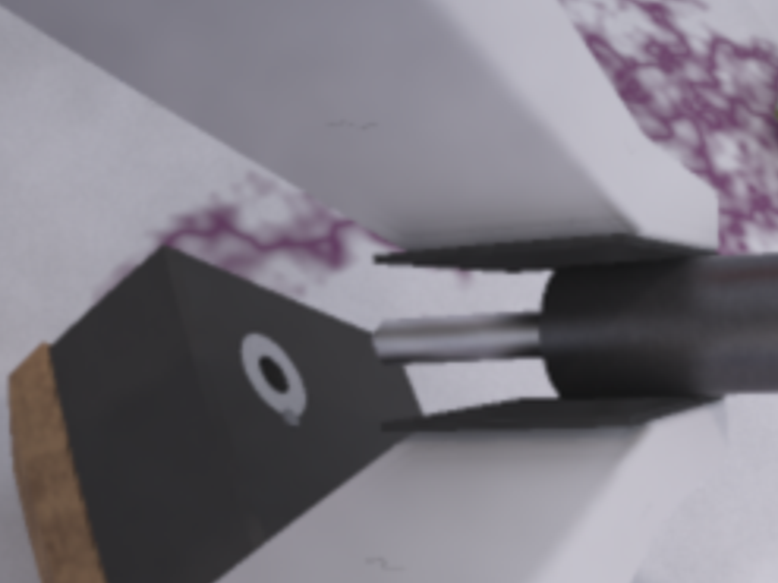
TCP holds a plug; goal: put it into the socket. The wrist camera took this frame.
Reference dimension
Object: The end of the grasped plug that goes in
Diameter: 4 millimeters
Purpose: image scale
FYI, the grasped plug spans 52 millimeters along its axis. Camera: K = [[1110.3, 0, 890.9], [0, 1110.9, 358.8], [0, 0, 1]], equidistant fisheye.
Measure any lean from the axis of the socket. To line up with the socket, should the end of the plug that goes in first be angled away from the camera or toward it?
toward

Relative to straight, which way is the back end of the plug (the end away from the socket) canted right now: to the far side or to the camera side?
Camera side

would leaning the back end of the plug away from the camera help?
yes

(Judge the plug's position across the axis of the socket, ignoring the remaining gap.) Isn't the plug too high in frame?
No

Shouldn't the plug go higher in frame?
Yes

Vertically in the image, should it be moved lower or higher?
Higher

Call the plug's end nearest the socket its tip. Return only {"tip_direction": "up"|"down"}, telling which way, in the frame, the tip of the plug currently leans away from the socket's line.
{"tip_direction": "up"}

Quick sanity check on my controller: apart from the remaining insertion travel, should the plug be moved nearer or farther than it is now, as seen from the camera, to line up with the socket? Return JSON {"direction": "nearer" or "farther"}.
{"direction": "farther"}

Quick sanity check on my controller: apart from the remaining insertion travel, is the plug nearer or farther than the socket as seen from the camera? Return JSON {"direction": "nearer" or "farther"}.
{"direction": "nearer"}

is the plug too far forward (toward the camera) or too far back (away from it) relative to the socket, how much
too far forward, 7 mm
